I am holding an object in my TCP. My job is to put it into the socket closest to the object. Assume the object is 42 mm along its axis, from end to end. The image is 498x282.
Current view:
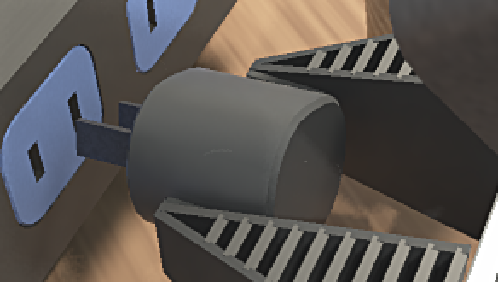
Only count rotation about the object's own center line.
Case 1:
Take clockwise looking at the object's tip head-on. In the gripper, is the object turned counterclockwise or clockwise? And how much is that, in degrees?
counterclockwise, 25°
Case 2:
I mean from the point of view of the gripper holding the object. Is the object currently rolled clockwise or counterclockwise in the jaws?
clockwise
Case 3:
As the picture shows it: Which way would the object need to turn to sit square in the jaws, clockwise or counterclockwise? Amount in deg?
counterclockwise, 25°
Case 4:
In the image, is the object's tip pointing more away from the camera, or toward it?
away
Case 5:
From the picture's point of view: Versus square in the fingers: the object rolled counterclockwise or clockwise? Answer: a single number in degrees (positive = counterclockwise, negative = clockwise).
-25
